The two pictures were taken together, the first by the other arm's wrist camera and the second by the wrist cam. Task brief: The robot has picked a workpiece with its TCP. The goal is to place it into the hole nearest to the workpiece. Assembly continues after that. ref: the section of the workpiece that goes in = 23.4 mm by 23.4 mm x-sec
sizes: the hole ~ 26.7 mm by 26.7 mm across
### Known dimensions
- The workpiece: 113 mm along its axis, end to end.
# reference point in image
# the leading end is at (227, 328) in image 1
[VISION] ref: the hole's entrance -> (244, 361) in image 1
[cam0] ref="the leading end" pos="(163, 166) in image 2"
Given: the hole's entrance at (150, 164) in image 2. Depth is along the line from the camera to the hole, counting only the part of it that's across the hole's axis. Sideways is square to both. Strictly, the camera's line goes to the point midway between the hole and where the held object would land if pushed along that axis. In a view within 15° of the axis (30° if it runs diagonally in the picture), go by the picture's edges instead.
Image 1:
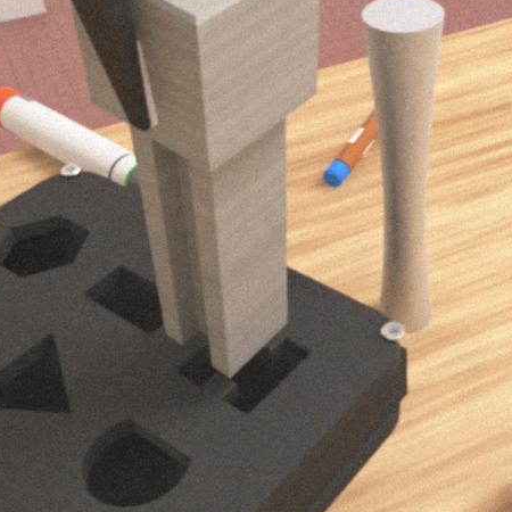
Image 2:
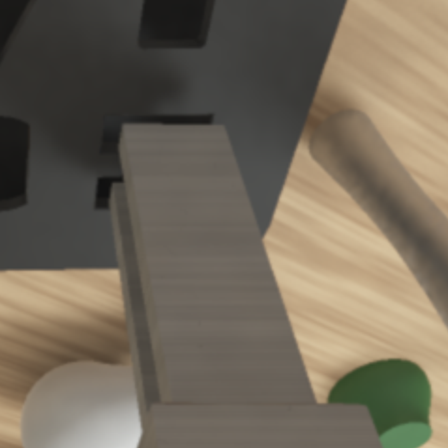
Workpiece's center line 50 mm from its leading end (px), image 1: (215, 198)
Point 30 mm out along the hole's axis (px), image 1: (229, 283)
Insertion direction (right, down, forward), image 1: [0.02, 0.76, 0.65]
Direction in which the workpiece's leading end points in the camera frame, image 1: [-0.08, 0.68, 0.73]
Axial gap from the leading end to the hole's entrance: 10 mm
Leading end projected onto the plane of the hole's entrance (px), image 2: (155, 146)
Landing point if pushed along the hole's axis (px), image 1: (232, 352)
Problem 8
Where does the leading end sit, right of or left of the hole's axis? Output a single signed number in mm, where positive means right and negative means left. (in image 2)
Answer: 3
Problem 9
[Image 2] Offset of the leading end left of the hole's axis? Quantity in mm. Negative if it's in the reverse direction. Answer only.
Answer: -3
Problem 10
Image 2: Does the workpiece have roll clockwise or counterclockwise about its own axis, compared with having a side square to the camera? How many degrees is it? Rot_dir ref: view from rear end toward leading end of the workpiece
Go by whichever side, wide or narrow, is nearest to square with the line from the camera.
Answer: Clockwise, 21 degrees
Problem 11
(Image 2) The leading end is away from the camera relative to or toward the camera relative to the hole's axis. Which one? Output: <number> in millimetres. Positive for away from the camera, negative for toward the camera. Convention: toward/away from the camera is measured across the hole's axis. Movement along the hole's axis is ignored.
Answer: -4
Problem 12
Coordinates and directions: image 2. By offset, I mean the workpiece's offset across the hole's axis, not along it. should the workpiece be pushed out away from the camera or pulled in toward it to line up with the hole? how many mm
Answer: pushed out away from the camera, 4 mm
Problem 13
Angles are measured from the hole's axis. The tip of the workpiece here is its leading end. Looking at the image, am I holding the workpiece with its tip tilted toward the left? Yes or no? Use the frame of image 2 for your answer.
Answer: No
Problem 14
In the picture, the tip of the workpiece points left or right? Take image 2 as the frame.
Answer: right
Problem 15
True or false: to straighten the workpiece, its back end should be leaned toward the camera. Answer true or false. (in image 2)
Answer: true
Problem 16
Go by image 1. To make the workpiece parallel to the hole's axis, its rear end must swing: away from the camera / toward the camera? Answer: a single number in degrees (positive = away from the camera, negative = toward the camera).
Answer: 8
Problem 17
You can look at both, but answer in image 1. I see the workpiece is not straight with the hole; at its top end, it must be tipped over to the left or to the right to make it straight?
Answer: It must be tipped to the left.
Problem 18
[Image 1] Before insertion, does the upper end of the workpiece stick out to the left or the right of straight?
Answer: right
